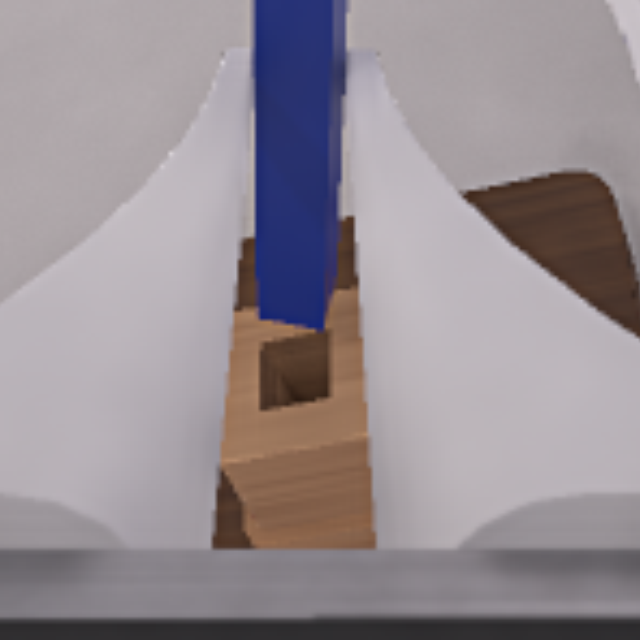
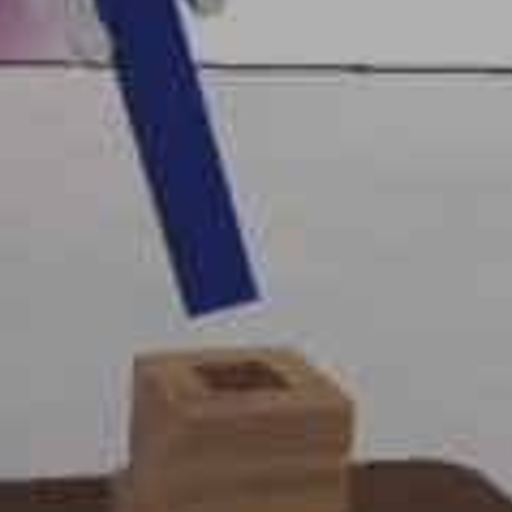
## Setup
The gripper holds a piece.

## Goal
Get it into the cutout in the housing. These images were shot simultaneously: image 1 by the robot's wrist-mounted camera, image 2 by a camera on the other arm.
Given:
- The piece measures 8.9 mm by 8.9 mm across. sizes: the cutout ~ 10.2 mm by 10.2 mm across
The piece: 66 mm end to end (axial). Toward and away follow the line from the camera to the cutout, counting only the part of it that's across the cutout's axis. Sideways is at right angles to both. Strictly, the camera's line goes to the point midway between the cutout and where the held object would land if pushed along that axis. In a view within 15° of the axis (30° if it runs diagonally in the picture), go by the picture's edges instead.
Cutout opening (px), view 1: [294, 369]
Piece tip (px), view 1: [297, 295]
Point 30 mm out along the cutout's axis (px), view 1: [220, 237]
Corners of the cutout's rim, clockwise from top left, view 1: [260, 342], [330, 329], [330, 398], [258, 411]
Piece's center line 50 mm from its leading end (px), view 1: [301, 19]
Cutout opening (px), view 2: [239, 376]
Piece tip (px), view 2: [218, 295]
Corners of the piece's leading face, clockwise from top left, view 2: [179, 292], [249, 273], [260, 299], [187, 319]
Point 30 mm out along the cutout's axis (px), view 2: [256, 154]
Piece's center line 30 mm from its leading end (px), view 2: [156, 79]
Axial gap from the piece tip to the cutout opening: 12 mm
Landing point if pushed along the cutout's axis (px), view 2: [212, 385]
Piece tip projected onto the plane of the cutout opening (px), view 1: [325, 347]

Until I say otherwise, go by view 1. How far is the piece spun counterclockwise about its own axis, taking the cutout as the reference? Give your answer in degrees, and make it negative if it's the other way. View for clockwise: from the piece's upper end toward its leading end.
-12

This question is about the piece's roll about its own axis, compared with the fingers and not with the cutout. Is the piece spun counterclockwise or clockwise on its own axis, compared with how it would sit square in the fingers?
Clockwise

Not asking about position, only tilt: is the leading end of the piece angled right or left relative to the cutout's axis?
Left

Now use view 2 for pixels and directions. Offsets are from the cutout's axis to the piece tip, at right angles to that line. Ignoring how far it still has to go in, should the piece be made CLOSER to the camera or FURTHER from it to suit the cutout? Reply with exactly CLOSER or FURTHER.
FURTHER

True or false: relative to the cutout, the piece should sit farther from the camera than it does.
True
